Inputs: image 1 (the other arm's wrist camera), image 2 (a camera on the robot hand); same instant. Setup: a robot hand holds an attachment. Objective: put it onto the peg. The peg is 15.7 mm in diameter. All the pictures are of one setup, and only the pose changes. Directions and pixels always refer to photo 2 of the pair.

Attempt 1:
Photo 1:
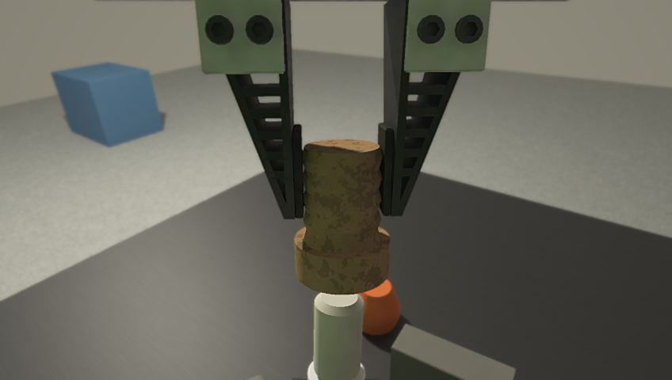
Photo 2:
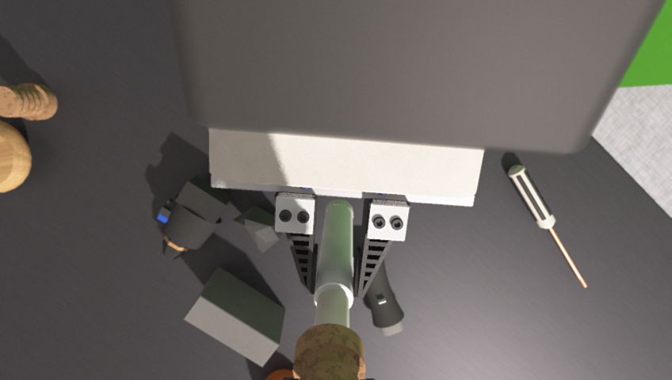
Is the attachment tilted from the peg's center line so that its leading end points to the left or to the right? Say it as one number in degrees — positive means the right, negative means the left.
-2

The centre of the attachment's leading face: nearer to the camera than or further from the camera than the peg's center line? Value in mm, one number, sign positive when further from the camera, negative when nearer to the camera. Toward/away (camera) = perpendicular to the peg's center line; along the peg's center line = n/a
-9.4
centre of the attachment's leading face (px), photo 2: (329, 350)

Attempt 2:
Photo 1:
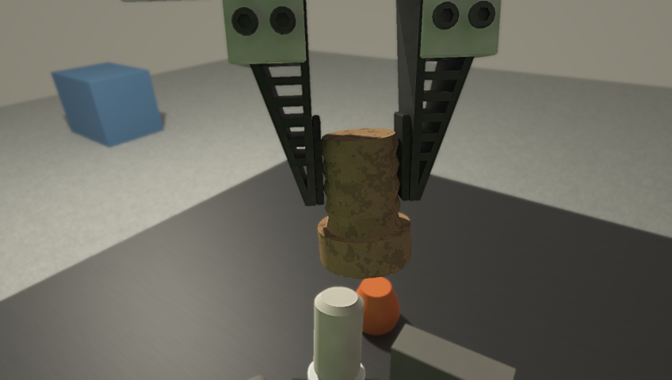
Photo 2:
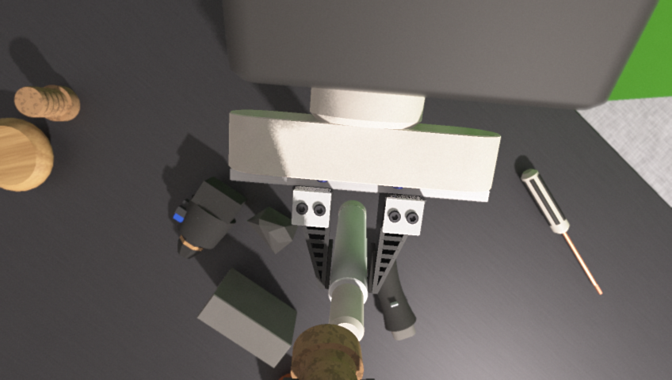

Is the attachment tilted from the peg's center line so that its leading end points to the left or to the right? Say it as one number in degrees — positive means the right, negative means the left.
-6

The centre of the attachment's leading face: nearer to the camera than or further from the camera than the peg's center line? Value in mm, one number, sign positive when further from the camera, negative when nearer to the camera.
-5.3
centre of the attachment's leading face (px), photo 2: (326, 351)

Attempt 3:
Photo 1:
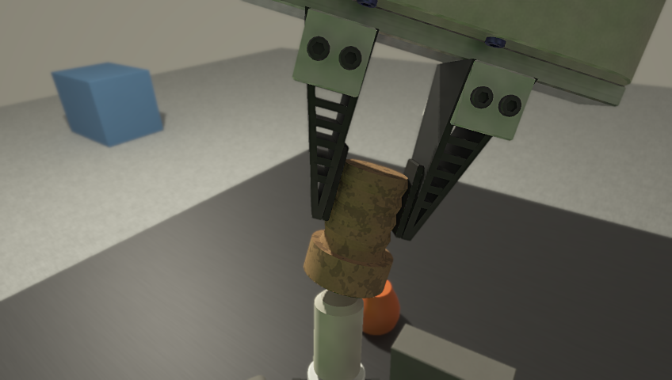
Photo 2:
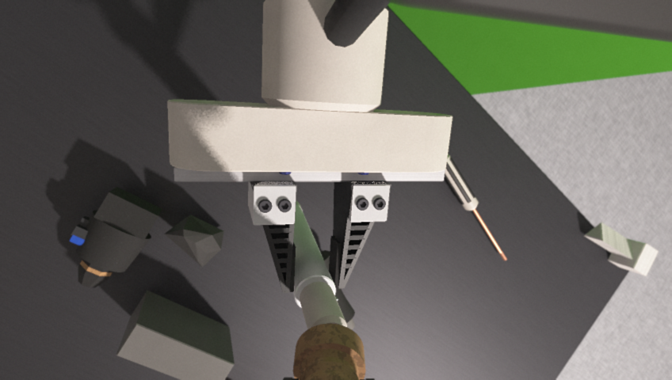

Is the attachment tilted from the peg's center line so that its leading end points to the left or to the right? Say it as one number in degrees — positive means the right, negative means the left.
14

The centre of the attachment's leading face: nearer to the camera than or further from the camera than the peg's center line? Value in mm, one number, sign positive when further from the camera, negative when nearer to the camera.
1.7
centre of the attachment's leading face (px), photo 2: (329, 350)
